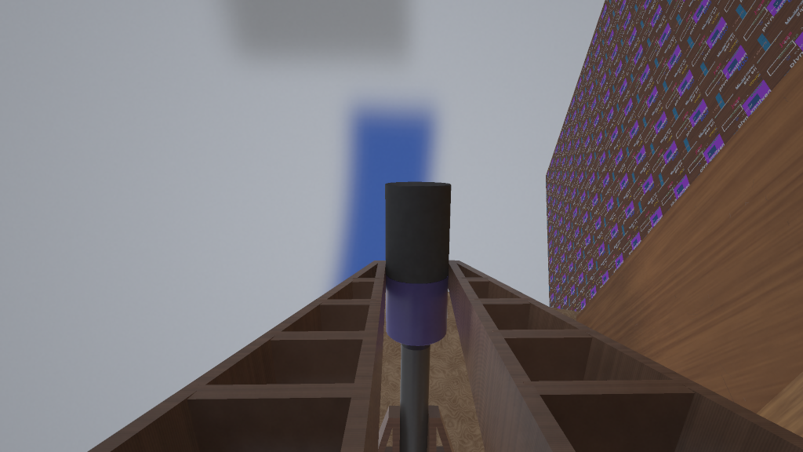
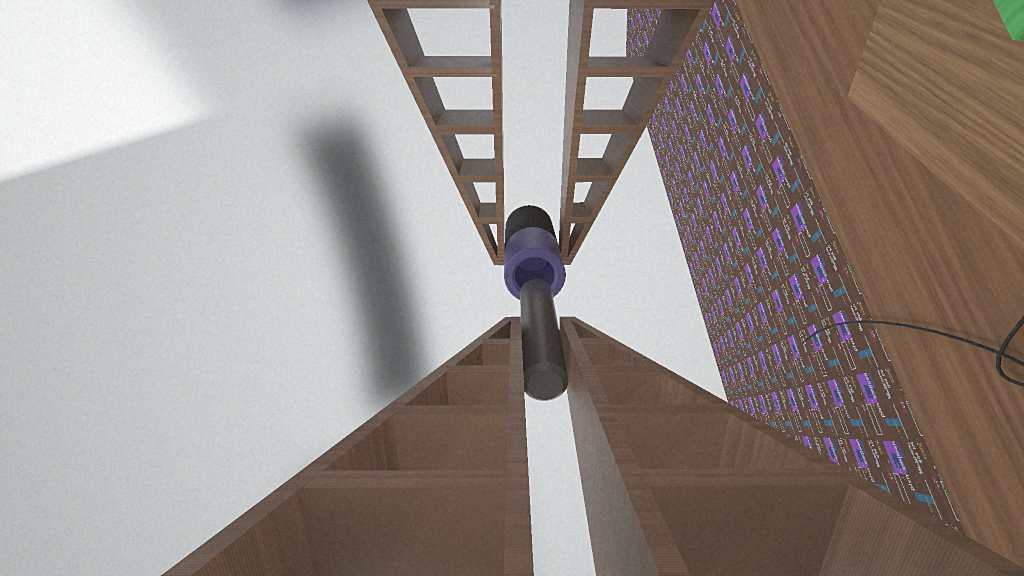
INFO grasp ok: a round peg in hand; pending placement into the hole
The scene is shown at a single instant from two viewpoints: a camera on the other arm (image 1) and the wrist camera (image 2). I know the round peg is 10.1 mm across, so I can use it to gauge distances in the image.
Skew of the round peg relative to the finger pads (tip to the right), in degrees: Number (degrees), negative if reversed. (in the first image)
0
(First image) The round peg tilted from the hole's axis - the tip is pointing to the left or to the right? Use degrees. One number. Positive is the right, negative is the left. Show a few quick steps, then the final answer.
Tip at [415, 339]
30 mm back along its center line: [413, 418]
If it were straight, that would be at [415, 415]
The difference has a component of 1.1 px to the left
At about 2.77 px/mm, that's 1.1 / 2.77 = 0.4 mm
Its rear end leans asin(0.4 / 30) = 1° that way, so its tip points to the right
Answer: 1
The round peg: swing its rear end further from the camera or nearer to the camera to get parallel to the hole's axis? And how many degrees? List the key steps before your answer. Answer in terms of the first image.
Tip at [415, 339]
30 mm back along its center line: [413, 418]
If it were straight, that would be at [415, 415]
The difference has a component of 3.6 px nearer to the camera
At about 2.08 px/mm, that's 3.6 / 2.08 = 1.7 mm
Its rear end leans asin(1.7 / 30) = 3° that way, so its tip points further from the camera
Answer: Further, 3 degrees
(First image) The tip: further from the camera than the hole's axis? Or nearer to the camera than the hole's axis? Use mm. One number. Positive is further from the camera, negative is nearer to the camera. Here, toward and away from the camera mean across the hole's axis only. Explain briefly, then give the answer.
The first image: tip at [415, 339], hole at [416, 330]
The second image: tip at [536, 292], hole at [535, 276]
Let g be the gap along the axis, d the offset away from the first image's camera, and s the offset to the right in the first image
s ≈ -0.1 mm
In the first image it looks 3.1 mm out along the axis: 0.88 g - 0.47 d = 3.1
In the second image it looks 4.9 mm out along the axis: 0.43 g + 0.9 d + 0.06 s = 4.9
Solving: g = 5.1 mm, d = 3.0 mm
Answer: 3.0
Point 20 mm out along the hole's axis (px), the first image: [415, 383]
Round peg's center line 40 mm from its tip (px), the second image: [542, 362]
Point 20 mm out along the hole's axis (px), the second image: [538, 307]
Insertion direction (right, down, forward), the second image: [-0.02, -0.45, 0.89]
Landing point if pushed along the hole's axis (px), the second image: [535, 285]
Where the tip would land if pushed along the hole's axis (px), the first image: [416, 325]
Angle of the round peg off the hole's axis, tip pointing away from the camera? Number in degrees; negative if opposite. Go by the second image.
3
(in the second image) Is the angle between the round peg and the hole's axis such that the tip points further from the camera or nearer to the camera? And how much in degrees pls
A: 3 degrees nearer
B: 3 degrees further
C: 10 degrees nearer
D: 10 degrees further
B
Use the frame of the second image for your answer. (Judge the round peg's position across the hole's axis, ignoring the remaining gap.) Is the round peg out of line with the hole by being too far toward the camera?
No
